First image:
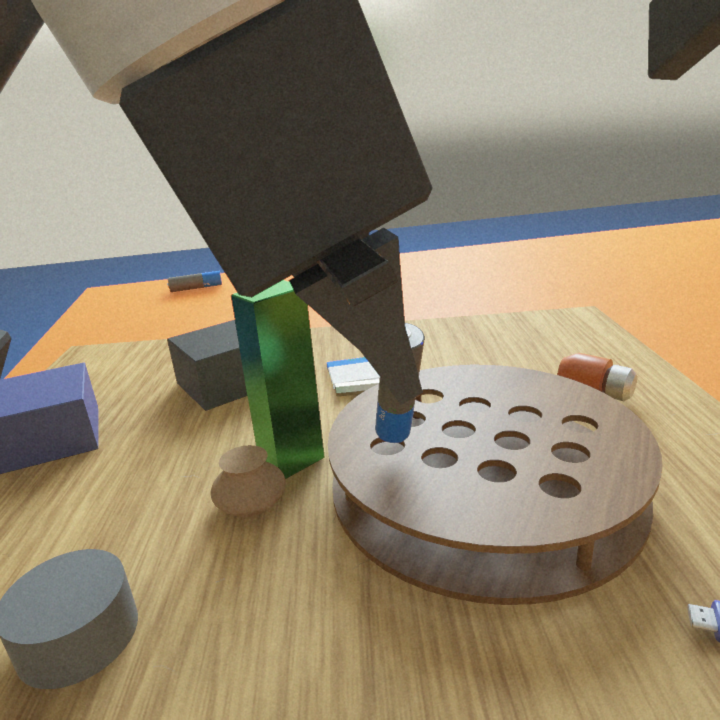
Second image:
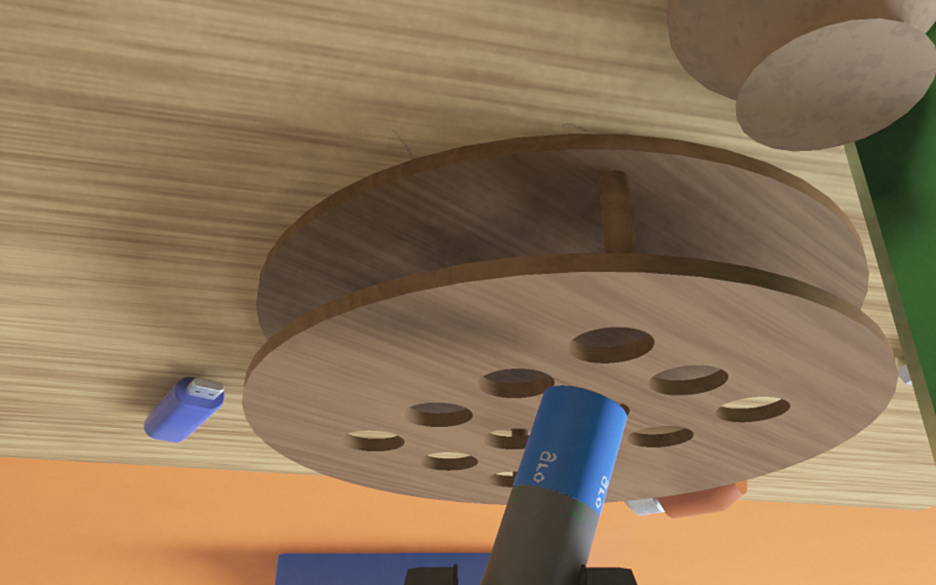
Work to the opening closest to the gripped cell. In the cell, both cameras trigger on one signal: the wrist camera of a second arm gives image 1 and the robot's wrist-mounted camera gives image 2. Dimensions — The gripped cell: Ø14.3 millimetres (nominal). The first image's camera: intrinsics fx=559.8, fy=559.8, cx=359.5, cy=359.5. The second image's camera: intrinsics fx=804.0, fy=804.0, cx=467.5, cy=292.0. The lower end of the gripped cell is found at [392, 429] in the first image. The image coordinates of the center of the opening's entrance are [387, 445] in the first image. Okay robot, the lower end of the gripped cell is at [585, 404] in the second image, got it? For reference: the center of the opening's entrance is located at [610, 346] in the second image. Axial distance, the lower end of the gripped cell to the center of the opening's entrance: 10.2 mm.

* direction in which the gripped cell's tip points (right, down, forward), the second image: [0.33, -0.83, 0.44]
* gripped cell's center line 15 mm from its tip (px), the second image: [559, 488]
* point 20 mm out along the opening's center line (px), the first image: [385, 403]
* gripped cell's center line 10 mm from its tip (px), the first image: [394, 413]
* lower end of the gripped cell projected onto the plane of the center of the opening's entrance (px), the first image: [393, 451]
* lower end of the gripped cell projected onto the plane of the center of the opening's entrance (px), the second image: [581, 348]

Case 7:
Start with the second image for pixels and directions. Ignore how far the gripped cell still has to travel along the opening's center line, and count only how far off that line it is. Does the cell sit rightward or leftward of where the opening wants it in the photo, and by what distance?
Leftward, 5.1 mm

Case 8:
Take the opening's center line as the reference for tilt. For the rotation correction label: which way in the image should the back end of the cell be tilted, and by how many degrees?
Right, 19°

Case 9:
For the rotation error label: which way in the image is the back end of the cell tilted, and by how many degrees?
Left, 19°

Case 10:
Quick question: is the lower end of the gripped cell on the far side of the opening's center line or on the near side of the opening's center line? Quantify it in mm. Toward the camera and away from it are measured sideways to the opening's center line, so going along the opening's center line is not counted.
0.2 mm to the far side
